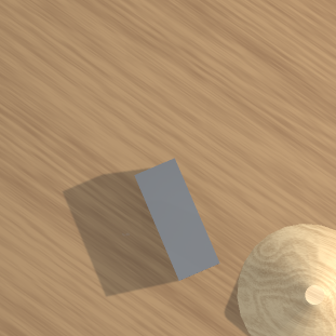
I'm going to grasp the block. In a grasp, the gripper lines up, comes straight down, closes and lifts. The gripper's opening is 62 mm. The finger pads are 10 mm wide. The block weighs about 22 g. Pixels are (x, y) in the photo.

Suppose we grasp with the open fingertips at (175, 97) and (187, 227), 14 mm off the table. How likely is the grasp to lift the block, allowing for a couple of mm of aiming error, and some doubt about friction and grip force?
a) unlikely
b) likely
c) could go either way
a
